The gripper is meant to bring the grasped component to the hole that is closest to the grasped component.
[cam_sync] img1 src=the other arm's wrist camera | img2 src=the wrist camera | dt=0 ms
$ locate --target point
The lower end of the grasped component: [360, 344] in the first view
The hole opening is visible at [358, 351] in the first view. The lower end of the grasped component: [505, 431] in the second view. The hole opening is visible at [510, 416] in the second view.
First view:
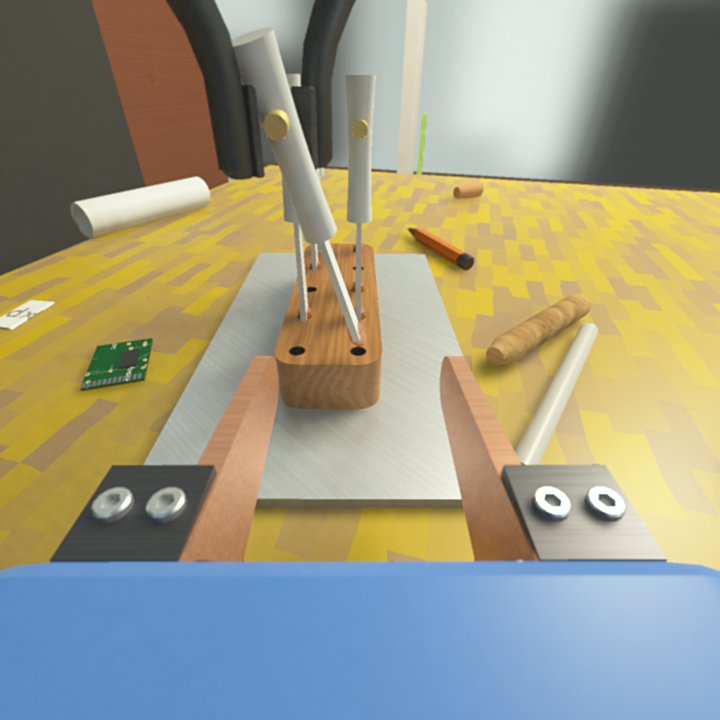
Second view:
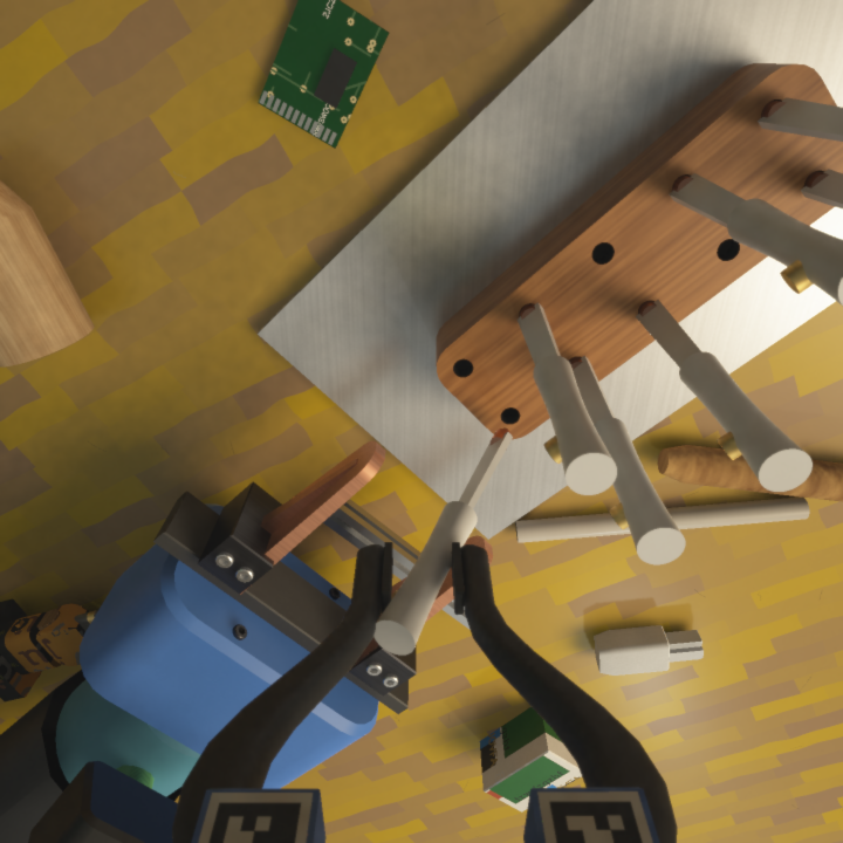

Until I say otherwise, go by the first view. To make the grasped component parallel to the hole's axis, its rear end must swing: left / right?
right
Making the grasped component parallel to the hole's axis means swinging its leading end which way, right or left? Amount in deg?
left, 14°
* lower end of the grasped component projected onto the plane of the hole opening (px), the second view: [504, 423]
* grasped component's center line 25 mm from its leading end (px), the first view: [342, 293]
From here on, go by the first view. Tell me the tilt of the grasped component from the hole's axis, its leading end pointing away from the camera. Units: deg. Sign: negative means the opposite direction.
15
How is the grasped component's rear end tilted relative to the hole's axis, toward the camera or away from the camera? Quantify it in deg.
toward, 15°
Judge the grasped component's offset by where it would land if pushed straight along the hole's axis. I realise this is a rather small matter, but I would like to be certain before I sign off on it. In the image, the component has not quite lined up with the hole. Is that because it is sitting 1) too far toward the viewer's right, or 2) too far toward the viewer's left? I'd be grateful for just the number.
1
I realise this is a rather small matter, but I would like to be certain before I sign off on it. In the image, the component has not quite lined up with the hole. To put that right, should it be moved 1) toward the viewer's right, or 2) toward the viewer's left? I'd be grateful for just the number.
2
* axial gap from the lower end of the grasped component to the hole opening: 5.3 mm
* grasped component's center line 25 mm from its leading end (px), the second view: [483, 471]
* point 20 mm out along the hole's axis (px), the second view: [517, 448]
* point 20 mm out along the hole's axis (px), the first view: [358, 304]
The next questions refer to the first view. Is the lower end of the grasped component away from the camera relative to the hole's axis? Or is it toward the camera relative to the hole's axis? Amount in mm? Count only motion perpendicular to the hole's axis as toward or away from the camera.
toward, 3.1 mm
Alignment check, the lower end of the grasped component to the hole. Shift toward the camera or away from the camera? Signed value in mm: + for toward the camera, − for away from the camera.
-3.1
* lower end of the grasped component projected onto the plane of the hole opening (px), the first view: [360, 356]
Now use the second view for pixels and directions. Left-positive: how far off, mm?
2.4 mm
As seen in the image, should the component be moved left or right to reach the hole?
Right
